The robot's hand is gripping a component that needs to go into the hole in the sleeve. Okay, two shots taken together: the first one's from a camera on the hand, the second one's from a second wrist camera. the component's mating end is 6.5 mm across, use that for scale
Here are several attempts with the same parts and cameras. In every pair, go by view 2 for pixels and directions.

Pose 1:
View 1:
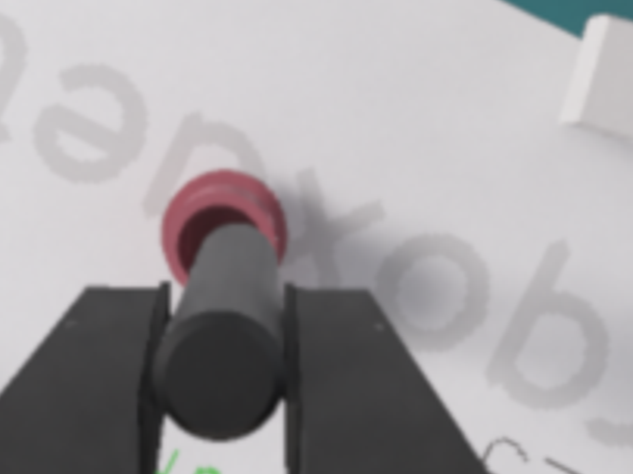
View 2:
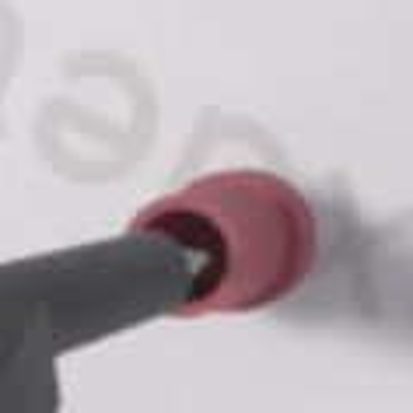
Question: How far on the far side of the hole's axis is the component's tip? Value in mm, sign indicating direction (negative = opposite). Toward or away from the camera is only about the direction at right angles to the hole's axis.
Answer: -2.7

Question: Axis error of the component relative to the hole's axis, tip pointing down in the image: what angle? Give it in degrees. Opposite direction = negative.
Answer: 0

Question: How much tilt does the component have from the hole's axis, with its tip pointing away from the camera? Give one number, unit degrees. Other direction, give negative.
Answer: 0

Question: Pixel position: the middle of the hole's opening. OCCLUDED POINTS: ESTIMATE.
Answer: (181, 256)

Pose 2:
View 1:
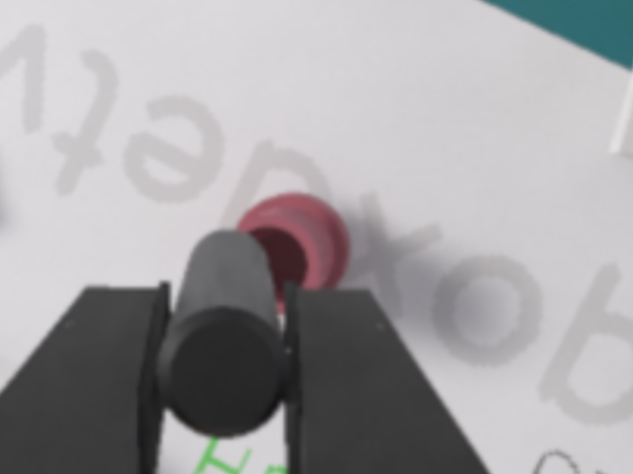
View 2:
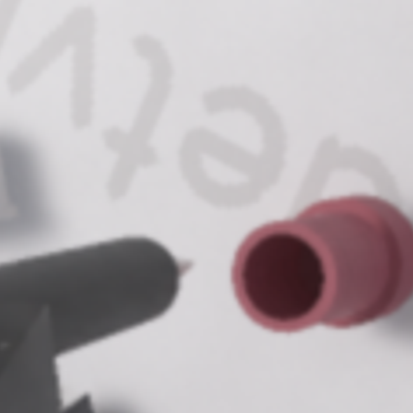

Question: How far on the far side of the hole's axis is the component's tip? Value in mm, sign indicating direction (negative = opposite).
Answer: +1.4

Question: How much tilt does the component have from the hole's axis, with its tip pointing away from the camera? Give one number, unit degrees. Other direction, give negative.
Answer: +11

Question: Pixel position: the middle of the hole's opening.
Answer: (283, 277)

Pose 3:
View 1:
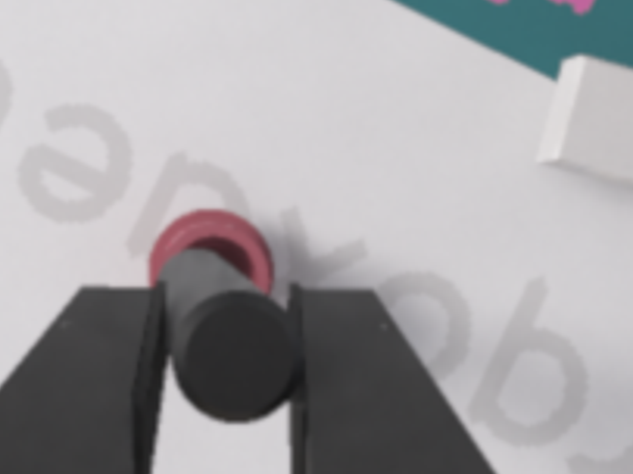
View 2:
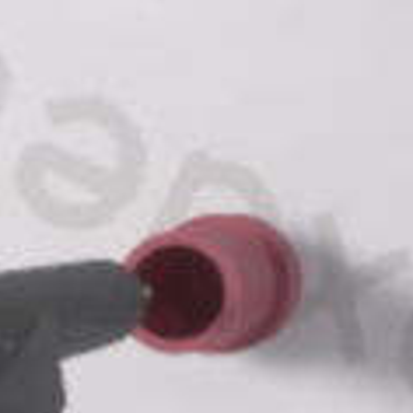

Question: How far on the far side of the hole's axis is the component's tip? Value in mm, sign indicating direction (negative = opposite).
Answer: +3.4

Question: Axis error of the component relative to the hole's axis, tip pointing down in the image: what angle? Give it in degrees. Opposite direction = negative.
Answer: -1

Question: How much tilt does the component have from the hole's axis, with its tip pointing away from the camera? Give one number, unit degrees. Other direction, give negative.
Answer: +2

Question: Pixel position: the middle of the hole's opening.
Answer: (176, 292)
